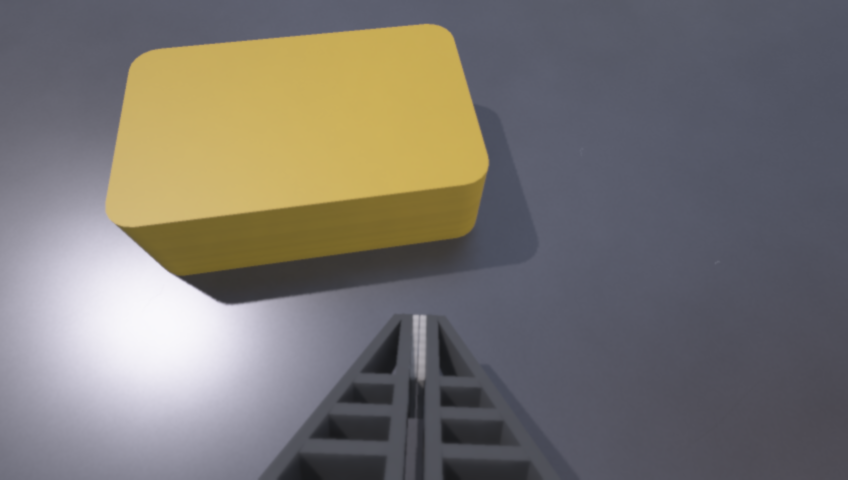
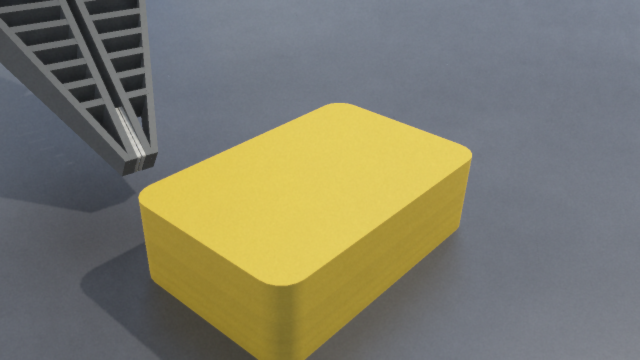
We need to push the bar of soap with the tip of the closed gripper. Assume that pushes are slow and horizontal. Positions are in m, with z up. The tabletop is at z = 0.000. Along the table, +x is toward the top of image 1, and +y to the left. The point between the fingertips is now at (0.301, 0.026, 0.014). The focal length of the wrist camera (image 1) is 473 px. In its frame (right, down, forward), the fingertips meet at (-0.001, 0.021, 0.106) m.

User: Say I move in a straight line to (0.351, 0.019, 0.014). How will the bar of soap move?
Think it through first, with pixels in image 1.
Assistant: The push goes from (419, 333) to (446, 155).
In image 1, it goes mostly up.
The center of mass is at (309, 144).
The push's line passes right of the center of mass.
Pushing up, right of the center of mass, turns it counterclockwise.
Answer: It slides, and turns counterclockwise by about 20° (seen from above).
